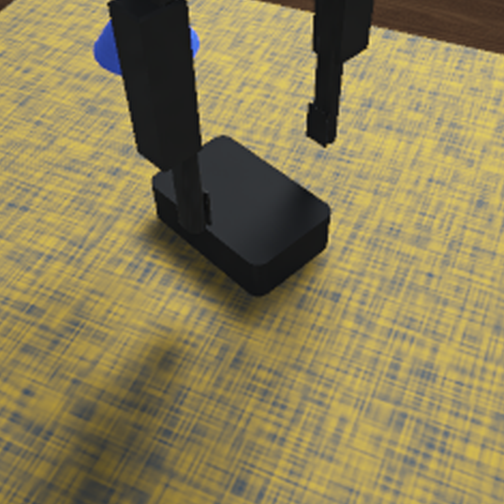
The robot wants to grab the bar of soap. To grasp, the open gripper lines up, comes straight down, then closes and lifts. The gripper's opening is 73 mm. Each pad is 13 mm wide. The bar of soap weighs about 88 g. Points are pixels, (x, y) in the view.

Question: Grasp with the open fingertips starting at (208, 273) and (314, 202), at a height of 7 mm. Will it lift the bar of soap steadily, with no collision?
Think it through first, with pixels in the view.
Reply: Way in: clear.
The fingers overlap it by 18 mm from their tips.
Width at the pads: 54 mm
Once gripped, the pads press on it head-on.
Weight: about 88 g
Center of mass: (239, 211), 17 mm horizontally from the middle of where it's gripped
The pads can hold that.
Answer: Yes
